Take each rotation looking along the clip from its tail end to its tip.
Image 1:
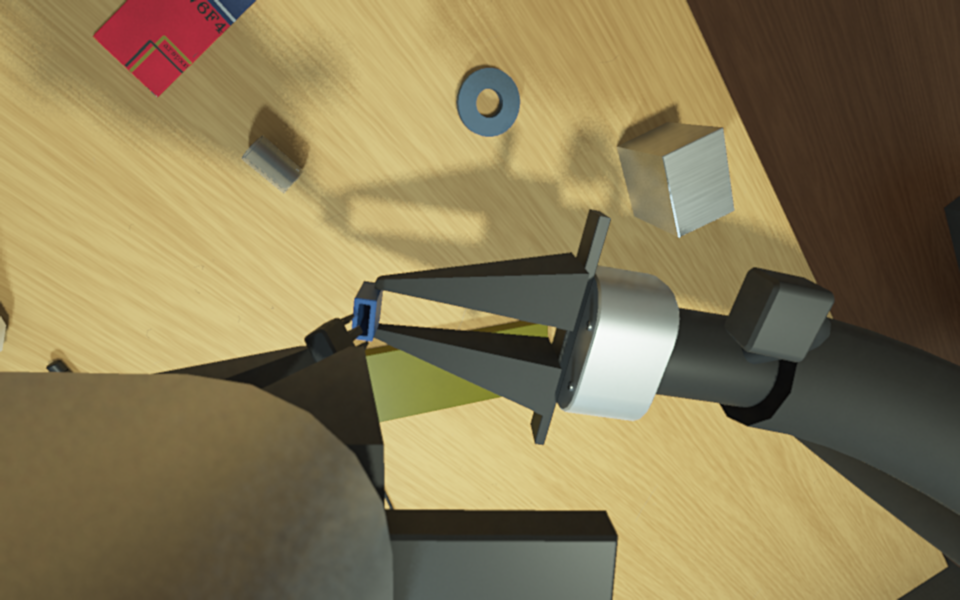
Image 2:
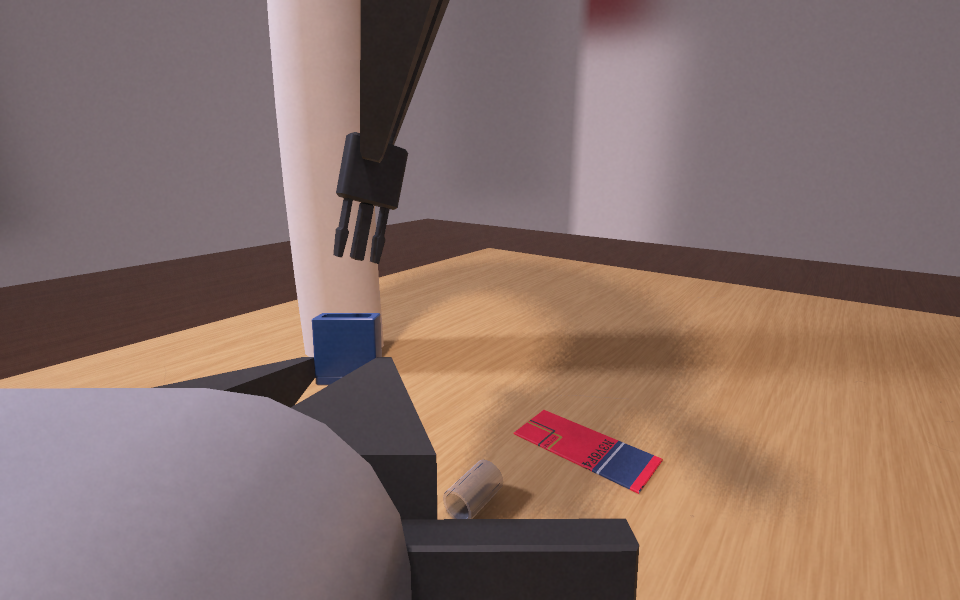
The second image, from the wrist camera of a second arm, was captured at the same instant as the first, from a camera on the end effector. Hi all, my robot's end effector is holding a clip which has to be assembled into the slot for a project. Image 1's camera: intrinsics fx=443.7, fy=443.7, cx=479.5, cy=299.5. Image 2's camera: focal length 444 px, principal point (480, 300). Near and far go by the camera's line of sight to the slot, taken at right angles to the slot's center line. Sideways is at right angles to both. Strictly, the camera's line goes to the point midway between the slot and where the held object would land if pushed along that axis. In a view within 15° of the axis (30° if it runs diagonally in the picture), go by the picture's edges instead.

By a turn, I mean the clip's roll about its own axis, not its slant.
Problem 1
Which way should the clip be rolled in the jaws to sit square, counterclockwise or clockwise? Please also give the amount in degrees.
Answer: Clockwise, 26°

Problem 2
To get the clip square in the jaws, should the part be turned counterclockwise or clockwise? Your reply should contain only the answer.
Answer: Clockwise
